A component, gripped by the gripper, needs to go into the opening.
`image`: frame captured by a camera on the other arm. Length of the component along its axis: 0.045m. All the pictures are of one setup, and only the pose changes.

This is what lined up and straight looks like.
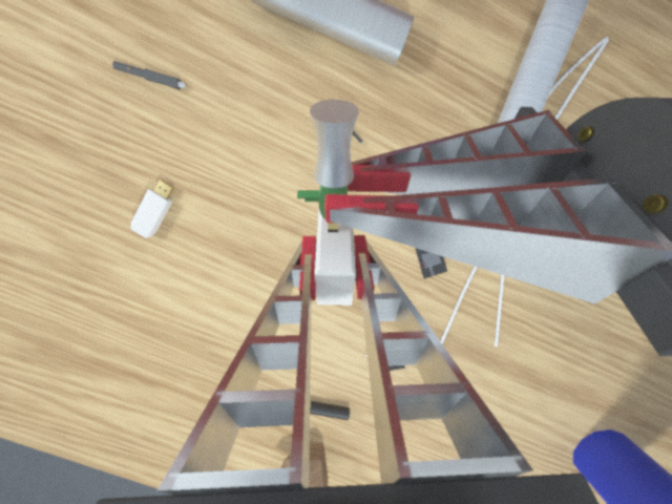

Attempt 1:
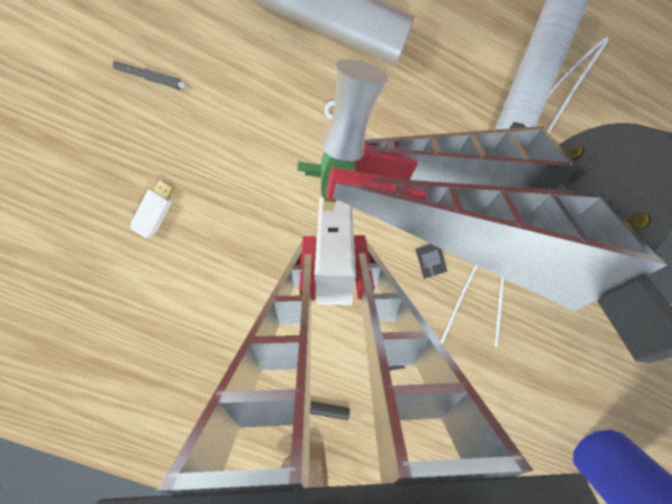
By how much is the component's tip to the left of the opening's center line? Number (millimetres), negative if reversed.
2.1

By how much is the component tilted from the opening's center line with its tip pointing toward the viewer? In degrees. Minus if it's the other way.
0.6

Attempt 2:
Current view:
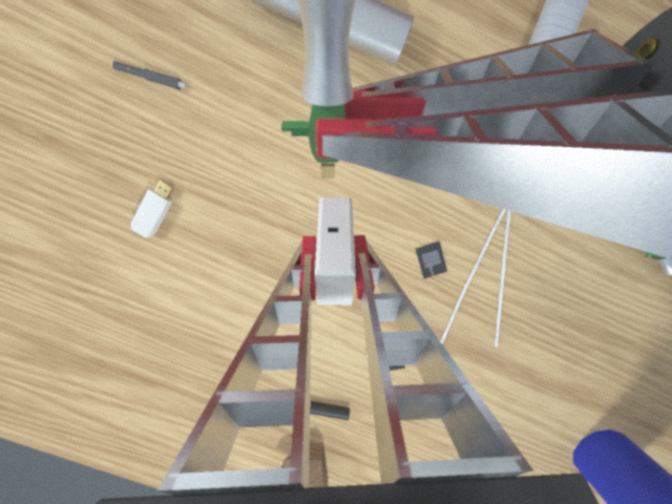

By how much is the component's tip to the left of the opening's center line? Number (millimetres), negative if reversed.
1.8

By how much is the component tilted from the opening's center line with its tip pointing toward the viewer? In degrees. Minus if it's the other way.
0.0

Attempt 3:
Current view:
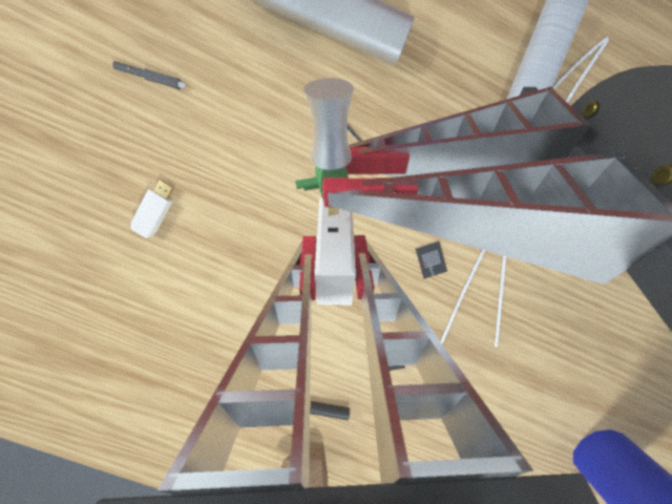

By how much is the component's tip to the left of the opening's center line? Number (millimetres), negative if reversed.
0.1

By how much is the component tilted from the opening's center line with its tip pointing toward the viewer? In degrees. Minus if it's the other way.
-0.1

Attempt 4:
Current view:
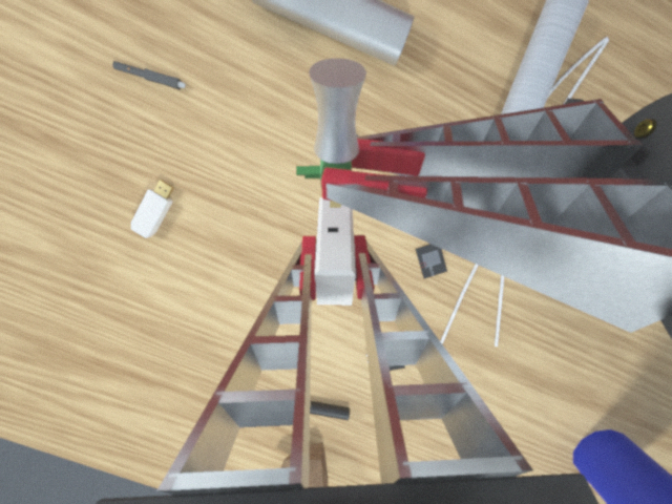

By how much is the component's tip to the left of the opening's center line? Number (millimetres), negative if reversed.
-0.8

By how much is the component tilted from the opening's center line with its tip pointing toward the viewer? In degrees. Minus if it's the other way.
-6.0

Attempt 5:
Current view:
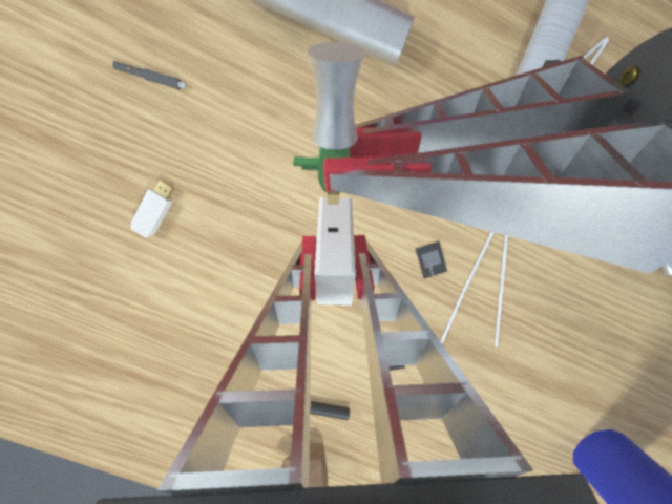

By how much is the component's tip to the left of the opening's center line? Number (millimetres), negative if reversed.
0.1

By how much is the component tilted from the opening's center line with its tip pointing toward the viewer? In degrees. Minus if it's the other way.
0.3

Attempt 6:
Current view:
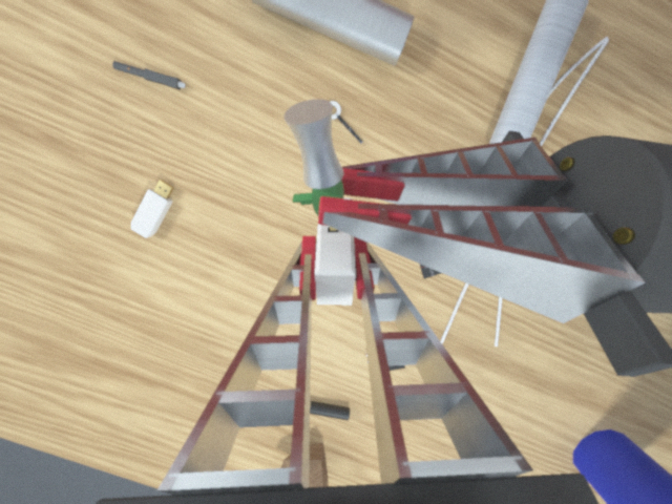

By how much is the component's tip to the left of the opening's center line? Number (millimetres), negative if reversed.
-1.1

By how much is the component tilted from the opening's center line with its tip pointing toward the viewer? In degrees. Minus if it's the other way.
0.1

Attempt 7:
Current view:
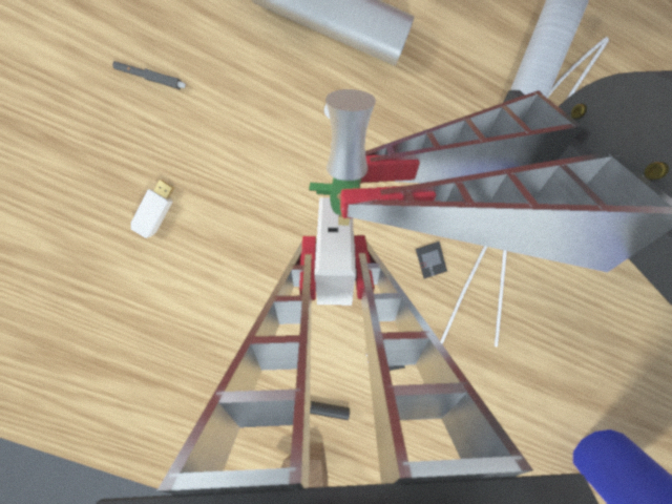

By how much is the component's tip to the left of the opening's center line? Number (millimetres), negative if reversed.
-4.1

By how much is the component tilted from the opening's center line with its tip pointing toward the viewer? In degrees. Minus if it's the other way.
1.2
